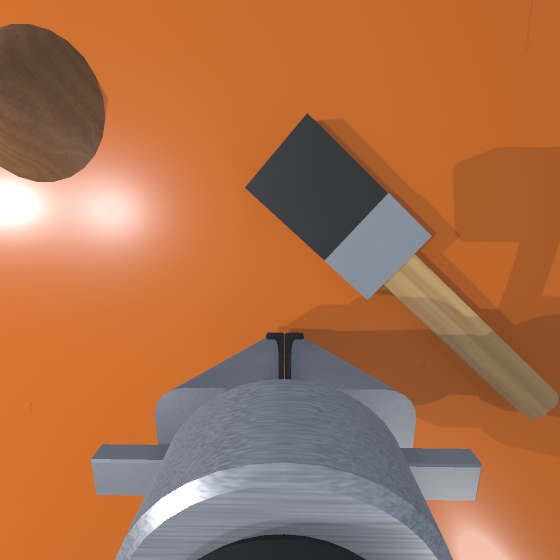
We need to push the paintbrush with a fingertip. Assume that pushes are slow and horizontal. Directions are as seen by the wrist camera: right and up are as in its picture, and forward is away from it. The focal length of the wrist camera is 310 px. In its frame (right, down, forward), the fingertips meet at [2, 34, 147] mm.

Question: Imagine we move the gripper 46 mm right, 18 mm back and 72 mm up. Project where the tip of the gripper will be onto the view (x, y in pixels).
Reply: [394, 188]

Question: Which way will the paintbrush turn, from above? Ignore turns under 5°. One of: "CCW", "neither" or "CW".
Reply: CW
